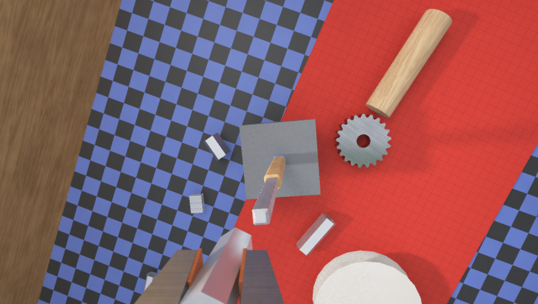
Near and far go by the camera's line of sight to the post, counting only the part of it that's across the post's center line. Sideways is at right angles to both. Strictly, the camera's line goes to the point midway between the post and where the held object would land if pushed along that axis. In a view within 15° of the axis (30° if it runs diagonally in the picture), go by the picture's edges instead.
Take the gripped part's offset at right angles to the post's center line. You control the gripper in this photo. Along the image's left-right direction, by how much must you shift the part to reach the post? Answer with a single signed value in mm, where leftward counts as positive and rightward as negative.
-4.7 mm
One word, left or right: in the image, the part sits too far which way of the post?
left
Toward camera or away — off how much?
13.2 mm away from the camera.
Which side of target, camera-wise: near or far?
Far.
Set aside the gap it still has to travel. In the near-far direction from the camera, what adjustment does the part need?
Move it nearer the camera.
